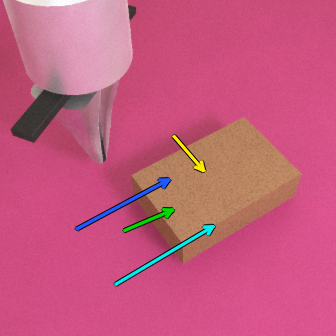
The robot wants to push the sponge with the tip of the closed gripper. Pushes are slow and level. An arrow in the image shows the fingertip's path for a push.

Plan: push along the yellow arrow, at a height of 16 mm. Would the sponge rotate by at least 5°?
No.
